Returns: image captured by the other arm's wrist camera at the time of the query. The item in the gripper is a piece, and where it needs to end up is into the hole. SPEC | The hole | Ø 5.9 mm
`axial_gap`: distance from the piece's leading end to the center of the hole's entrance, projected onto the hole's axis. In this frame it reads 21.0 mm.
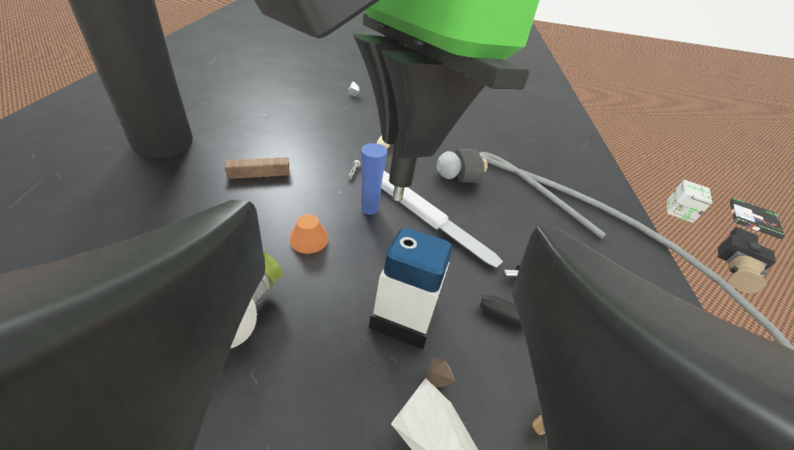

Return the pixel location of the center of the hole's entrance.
(408, 242)
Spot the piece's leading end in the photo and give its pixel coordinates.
(397, 199)
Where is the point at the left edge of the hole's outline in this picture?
(403, 241)
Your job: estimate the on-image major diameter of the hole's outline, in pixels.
11
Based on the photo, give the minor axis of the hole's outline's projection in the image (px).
7
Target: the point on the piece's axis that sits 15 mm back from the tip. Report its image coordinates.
(401, 174)
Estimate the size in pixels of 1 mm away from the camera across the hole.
1.2
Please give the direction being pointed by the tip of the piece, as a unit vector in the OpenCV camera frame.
[-0.14, 0.81, 0.57]
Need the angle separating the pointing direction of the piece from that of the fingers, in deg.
0.0
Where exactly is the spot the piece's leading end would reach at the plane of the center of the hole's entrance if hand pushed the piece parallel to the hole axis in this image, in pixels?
(391, 229)
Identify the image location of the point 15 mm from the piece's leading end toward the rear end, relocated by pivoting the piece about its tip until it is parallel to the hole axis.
(401, 175)
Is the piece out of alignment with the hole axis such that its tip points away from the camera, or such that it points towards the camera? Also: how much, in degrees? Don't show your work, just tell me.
2.4 degrees towards
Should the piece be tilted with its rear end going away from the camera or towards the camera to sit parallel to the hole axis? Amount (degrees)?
2.4 degrees towards
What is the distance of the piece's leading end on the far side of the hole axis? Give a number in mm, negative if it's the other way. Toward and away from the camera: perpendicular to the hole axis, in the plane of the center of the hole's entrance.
8.6
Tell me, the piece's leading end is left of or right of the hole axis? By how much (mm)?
10.5 mm left
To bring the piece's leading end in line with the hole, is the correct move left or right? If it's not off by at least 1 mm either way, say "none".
right
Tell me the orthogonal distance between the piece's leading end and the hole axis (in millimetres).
13.6
